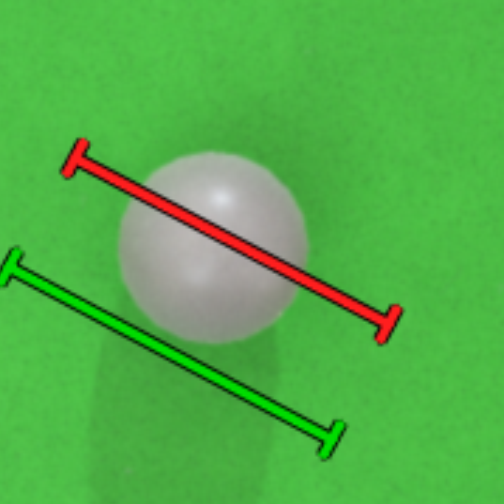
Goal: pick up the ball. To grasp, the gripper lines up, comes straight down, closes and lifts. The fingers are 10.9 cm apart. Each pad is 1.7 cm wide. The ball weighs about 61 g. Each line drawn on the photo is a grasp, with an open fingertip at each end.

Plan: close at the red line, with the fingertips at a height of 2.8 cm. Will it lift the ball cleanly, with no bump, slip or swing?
Yes.
